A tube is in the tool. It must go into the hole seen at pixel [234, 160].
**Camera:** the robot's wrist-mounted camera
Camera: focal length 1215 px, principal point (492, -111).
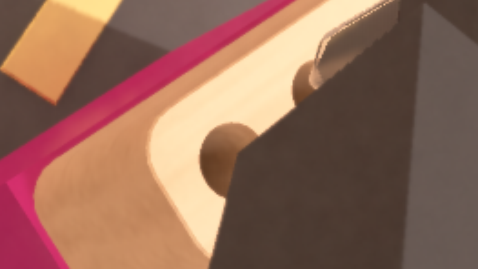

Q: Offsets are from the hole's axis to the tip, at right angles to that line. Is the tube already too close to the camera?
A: No
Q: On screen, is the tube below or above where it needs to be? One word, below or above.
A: above
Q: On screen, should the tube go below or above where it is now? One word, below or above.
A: below
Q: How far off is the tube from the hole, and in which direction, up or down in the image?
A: 6.9 mm up
